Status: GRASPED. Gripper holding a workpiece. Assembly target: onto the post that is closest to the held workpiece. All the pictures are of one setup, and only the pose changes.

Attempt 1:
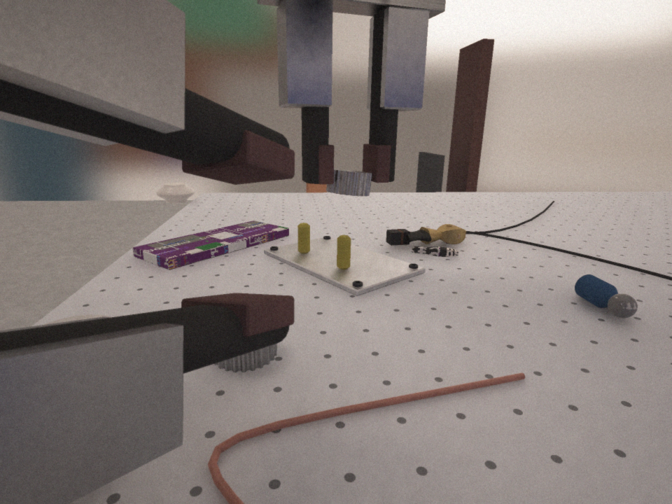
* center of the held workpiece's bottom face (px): [347, 193]
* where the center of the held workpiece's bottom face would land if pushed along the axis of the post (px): [346, 237]
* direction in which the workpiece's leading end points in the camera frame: [-0.11, 0.97, 0.24]

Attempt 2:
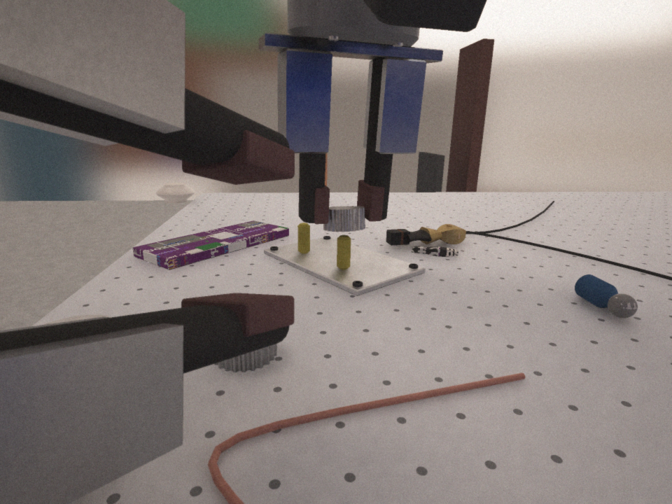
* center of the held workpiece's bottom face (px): [344, 228]
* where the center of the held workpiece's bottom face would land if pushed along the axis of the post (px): [344, 236]
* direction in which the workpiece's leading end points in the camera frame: [0.03, 0.98, 0.19]
